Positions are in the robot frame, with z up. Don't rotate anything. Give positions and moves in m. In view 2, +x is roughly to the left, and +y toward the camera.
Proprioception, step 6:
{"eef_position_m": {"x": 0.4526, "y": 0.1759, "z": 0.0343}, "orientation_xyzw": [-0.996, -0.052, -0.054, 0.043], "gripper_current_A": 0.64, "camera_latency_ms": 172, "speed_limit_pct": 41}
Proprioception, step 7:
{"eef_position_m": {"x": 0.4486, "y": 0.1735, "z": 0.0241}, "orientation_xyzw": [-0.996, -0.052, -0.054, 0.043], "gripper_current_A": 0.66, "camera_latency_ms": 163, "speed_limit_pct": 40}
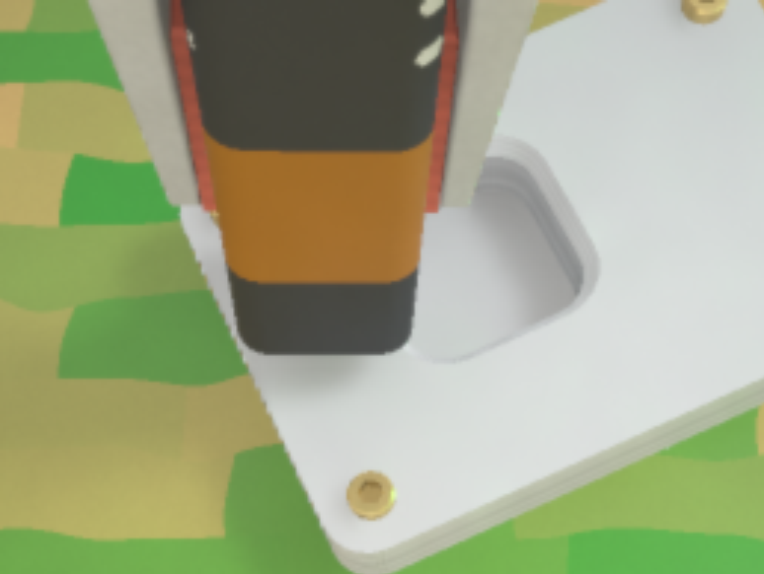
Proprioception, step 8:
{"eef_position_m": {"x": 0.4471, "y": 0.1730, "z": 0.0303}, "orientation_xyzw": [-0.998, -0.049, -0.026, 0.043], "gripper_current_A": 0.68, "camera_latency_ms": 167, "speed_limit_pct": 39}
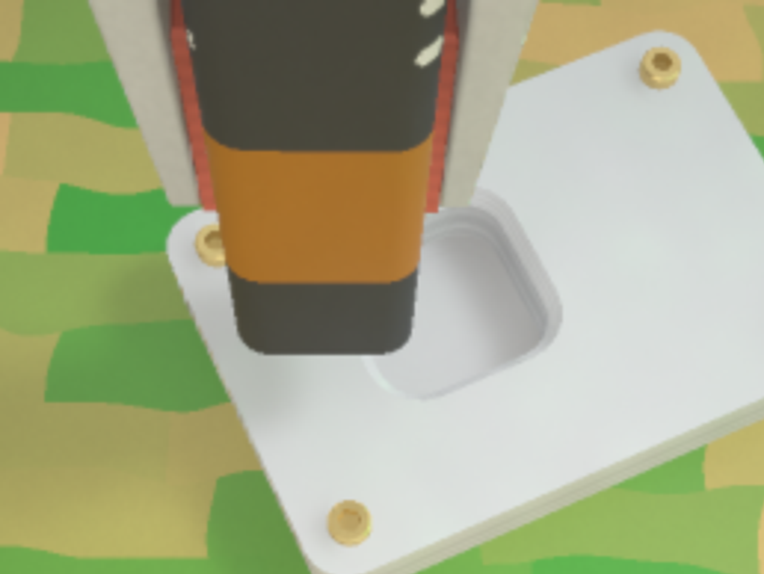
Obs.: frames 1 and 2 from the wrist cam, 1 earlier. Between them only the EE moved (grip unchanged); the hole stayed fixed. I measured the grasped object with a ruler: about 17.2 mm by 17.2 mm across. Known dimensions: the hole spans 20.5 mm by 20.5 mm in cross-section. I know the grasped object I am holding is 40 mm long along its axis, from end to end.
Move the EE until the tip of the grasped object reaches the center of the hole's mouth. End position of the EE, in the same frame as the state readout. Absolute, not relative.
{"x": 0.4351, "y": 0.1660, "z": 0.0205}
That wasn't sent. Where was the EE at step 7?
{"x": 0.4486, "y": 0.1735, "z": 0.0241}
